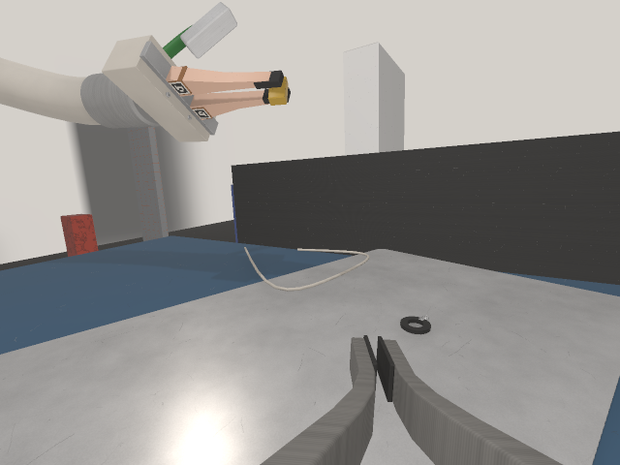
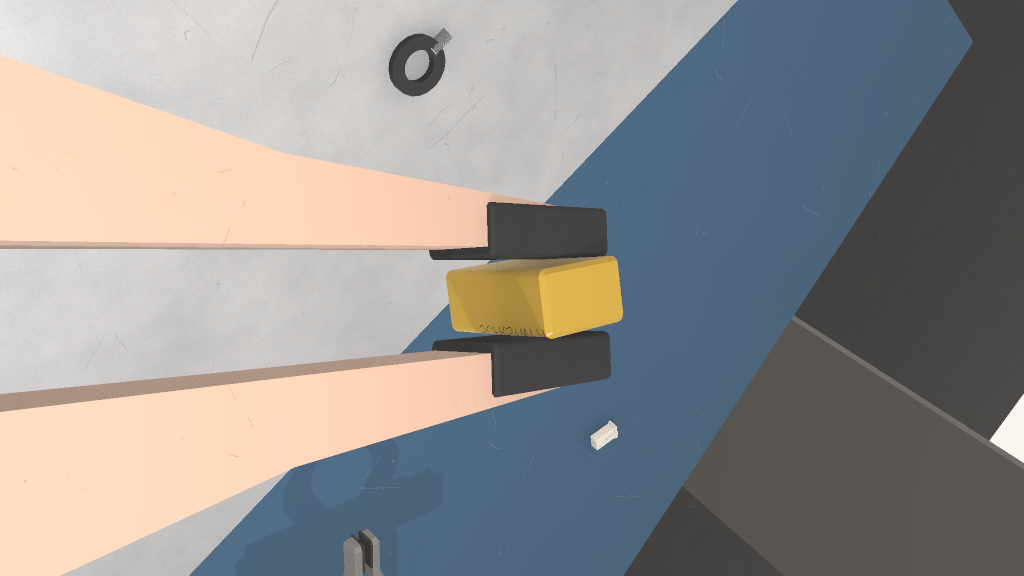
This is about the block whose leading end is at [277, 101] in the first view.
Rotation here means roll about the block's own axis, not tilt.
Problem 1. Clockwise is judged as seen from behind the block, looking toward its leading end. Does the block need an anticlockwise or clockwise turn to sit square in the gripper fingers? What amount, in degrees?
Clockwise, 7°
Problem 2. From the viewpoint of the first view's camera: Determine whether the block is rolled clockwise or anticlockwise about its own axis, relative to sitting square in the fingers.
Clockwise
